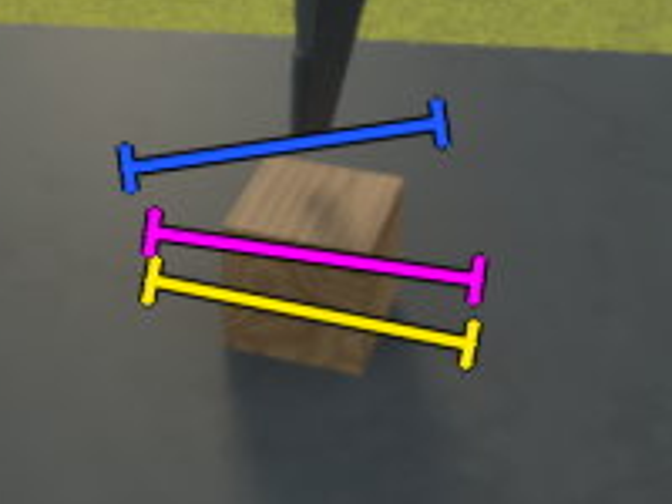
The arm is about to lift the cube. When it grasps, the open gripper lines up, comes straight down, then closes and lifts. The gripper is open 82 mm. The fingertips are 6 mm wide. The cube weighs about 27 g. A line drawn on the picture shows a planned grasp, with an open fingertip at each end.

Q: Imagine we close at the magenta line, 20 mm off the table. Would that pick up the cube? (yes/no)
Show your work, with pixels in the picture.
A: Open fingertips: [152, 232] and [476, 280]
Way in: clear.
The fingers overlap it by 15 mm from their tips.
Width at the pads: 35 mm
Once gripped, the pads press on it head-on.
Weight: about 27 g
Center of mass: [313, 262], 1 mm horizontally from the middle of where it's gripped
The pads can hold that.
Answer: yes
